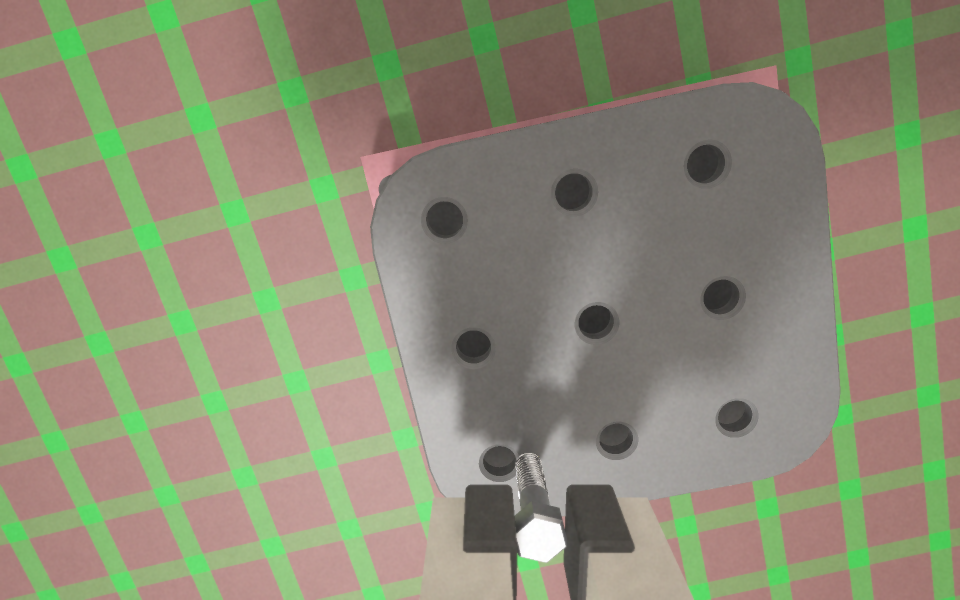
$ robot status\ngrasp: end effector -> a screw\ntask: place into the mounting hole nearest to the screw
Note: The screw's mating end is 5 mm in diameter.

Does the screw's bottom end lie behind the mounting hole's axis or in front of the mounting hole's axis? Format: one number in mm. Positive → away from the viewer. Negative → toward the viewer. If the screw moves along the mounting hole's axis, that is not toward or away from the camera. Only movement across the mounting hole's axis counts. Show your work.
Tip at (528, 463), mounting hole at (499, 463)
Gap along the axis ≈ 1.7 mm
Pushed straight in, it lands at (527, 459)
Its miss has a component of 1.6 px toward the viewer
Scale that way ≈ 4.78 px/mm
Offset = 1.6 / 4.78 = 0.3 mm
Final answer: -0.3
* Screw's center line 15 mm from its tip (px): (535, 511)
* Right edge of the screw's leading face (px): (541, 462)
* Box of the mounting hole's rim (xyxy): [483, 448, 516, 478]
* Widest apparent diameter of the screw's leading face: 26 px
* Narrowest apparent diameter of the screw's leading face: 23 px
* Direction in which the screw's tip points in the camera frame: [-0.01, -0.26, 0.97]
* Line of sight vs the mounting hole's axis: 30°
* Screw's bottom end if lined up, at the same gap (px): (500, 468)
